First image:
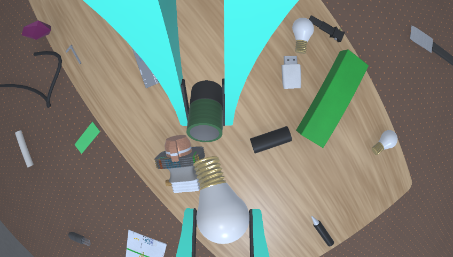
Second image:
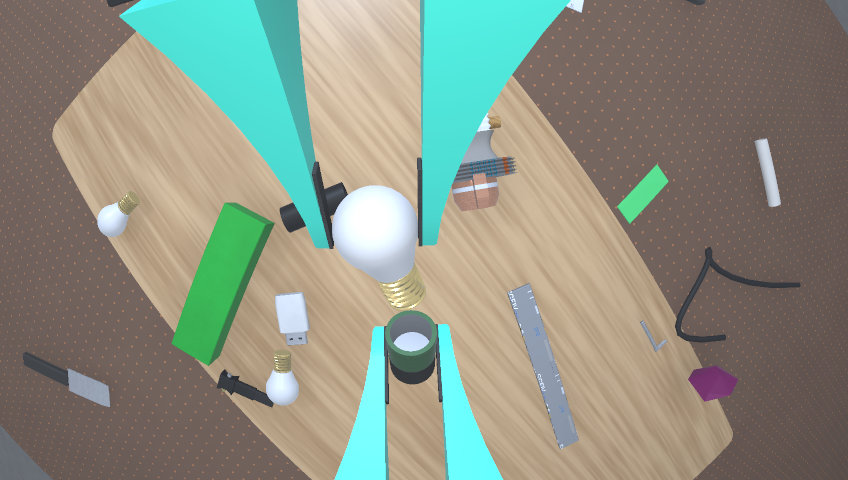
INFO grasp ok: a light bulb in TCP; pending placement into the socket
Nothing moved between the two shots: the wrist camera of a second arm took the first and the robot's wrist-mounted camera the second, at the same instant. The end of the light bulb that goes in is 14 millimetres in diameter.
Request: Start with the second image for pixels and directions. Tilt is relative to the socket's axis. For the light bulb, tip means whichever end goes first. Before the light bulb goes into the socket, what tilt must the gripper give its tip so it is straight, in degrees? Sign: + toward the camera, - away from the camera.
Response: -13.1°

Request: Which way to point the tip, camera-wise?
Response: Away from the camera.

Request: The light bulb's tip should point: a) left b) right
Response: a

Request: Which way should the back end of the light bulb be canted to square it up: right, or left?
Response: It should be canted right.

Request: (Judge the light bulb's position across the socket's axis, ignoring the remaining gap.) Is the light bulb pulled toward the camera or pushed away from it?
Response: pushed
